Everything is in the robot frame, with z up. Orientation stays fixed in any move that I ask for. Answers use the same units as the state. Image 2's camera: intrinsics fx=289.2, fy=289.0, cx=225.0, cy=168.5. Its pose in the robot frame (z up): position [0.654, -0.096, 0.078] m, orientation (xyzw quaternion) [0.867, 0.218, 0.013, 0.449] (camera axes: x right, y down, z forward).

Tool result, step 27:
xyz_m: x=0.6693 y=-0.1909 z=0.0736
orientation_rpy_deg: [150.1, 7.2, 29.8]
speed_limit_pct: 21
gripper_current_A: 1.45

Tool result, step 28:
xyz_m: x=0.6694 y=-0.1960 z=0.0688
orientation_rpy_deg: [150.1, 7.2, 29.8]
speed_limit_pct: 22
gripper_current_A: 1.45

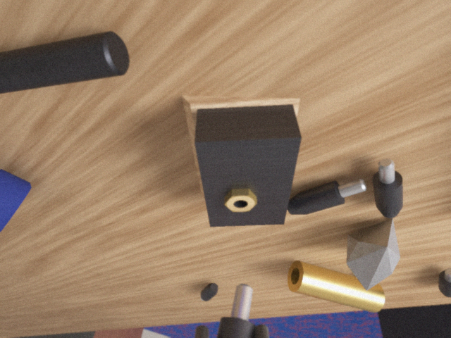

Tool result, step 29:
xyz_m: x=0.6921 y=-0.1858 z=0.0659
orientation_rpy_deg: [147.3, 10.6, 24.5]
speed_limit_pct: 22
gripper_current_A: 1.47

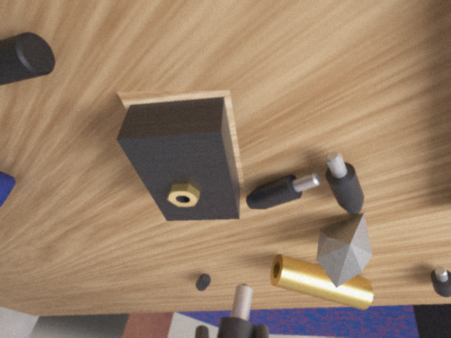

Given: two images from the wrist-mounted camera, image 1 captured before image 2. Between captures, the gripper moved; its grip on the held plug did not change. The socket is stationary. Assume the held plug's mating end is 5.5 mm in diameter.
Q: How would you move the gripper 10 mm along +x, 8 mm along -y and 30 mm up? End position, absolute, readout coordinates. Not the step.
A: x=0.7021 y=-0.1938 z=0.0959
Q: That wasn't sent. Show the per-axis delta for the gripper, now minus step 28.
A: x=0.0227 y=0.0102 z=-0.0029
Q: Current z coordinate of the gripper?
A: 0.0659
